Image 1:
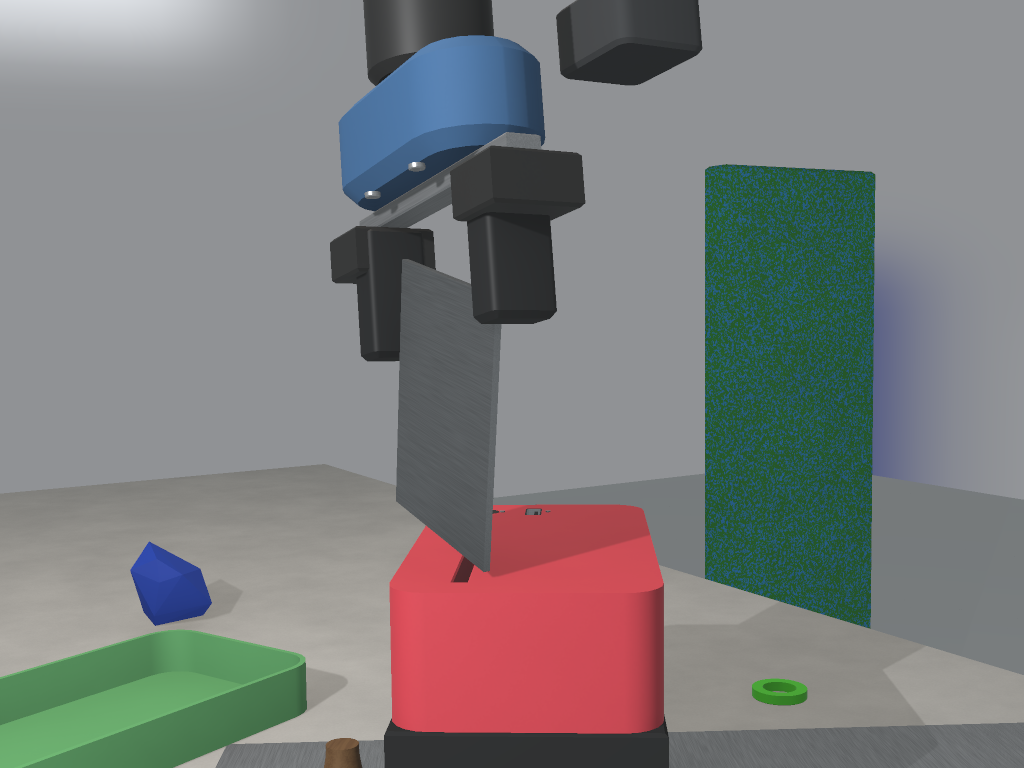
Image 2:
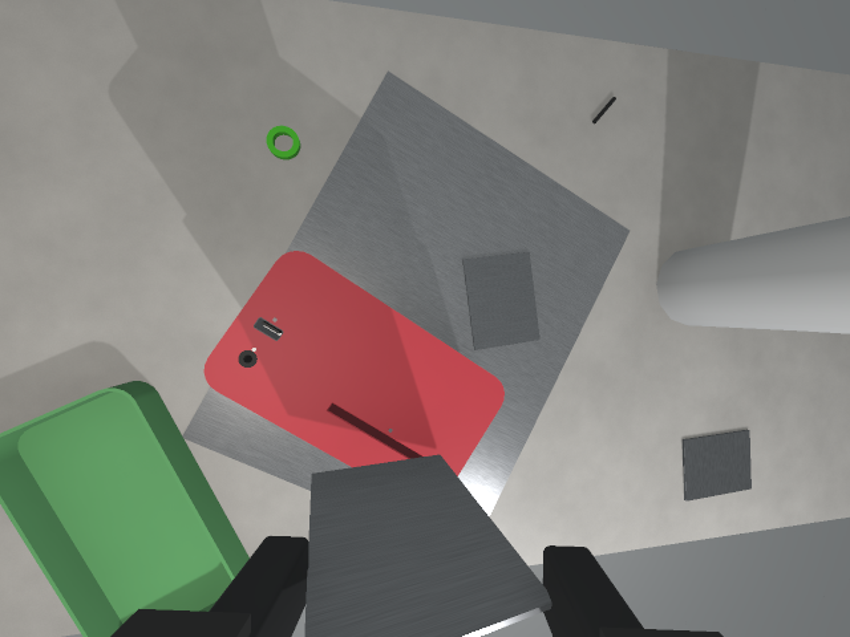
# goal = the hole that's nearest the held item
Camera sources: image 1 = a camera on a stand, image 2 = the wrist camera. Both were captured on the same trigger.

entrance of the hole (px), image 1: [469, 557]
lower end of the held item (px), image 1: [439, 534]
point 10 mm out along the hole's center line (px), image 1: [469, 526]
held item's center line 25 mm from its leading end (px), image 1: [442, 459]
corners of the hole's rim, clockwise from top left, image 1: [472, 536], [484, 536], [467, 582], [452, 582]
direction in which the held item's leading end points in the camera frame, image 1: [-0.05, 0.97, 0.26]
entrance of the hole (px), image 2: [384, 439]
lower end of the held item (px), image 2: [380, 465]
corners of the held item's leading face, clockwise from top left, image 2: [312, 473], [439, 454], [438, 458], [312, 477]
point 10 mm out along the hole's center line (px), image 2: [385, 447]
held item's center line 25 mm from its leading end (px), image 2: [391, 495]
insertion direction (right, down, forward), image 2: [-0.15, -0.02, 0.99]
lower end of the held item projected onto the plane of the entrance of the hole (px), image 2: [380, 457]
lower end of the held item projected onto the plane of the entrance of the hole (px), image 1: [440, 559]
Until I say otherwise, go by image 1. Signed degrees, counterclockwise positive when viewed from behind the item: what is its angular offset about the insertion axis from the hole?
+32.2
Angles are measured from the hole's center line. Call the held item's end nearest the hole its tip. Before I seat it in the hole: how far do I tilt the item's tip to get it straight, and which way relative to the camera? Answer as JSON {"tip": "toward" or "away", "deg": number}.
{"tip": "toward", "deg": 10.4}
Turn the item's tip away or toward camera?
toward
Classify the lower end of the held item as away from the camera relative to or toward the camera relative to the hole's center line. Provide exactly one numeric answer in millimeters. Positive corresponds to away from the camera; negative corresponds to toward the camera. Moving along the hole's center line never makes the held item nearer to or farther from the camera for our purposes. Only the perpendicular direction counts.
-2.3
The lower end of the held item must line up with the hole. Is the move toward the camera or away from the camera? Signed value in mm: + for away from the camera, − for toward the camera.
+2.3
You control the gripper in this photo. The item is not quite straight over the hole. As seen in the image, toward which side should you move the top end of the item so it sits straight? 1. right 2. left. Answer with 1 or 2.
2
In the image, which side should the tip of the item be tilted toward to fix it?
Right
